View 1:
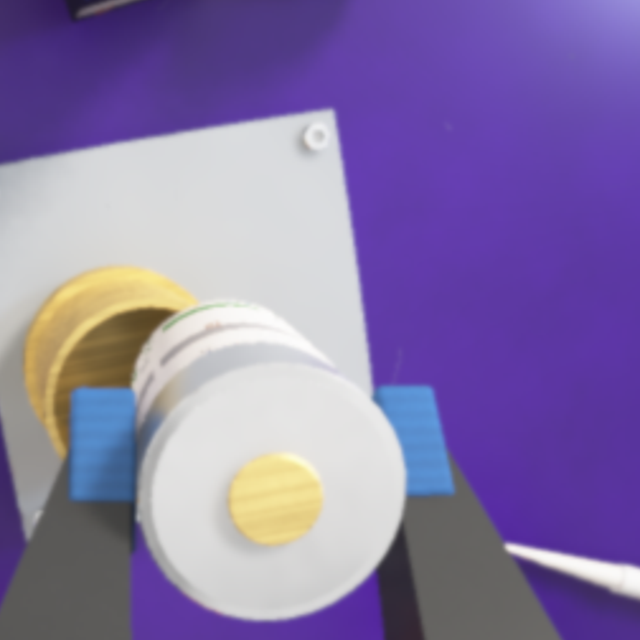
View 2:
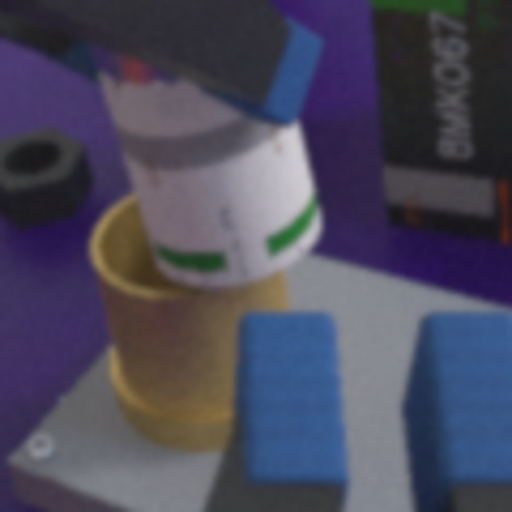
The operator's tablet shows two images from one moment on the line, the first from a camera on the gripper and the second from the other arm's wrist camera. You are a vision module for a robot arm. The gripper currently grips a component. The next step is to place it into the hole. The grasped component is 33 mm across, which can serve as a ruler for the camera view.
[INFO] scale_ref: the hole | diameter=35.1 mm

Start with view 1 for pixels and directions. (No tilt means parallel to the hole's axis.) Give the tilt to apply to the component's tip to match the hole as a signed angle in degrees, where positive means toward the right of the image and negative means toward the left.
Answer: -8°

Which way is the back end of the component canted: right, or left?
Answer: It's canted left.

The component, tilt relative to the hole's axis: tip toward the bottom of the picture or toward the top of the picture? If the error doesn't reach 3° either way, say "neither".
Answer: neither

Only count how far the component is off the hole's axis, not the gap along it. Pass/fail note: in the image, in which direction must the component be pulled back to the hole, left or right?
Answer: Left

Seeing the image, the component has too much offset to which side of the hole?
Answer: The right

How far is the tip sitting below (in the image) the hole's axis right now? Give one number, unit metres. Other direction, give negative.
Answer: -0.0023
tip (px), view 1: (223, 391)
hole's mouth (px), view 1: (150, 402)
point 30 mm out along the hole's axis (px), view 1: (183, 447)
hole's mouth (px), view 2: (184, 234)
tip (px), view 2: (237, 238)
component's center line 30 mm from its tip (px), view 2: (201, 106)
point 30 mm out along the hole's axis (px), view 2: (161, 112)
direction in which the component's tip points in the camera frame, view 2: [0.25, 0.83, 0.51]
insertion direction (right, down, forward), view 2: [0.15, 0.78, 0.60]
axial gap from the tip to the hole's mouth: 0.0031 m
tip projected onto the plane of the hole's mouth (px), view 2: (239, 250)
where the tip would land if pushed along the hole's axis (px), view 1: (219, 387)

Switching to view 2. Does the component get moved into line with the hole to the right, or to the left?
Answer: left
